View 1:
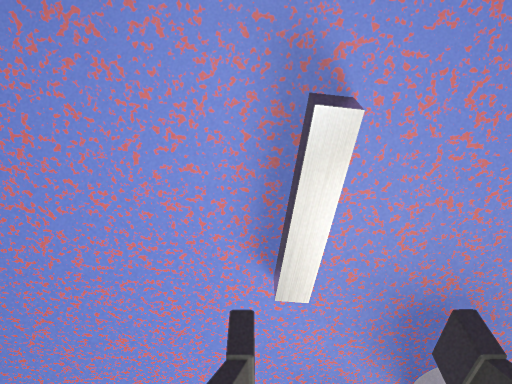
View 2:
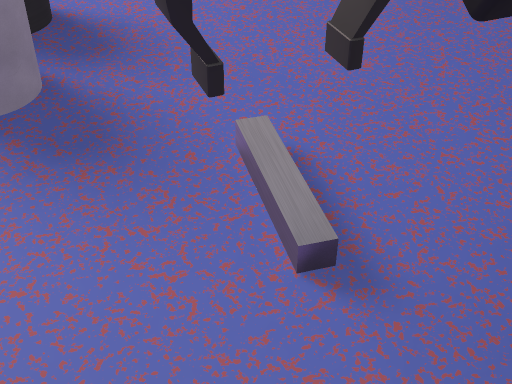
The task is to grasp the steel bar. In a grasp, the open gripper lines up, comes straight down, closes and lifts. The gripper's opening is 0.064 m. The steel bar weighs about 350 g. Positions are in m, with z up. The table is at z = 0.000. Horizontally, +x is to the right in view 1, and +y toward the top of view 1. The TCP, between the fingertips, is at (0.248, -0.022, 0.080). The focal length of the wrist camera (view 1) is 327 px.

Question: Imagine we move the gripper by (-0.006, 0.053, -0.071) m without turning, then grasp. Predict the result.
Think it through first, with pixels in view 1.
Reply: Open fingertips: (241, 115) and (386, 114)
Their height above the table: 0.009 m
Way in: clear.
The fingers overlap it by 0.009 m from their tips.
Width at the pads: 0.020 m
Once gripped, the pads press on it head-on.
Weight: about 350 g
Center of mass: (308, 213), 0.053 m horizontally from the middle of where it's gripped
The pads can hold that.
Answer: It's held firmly, and lifts cleanly.
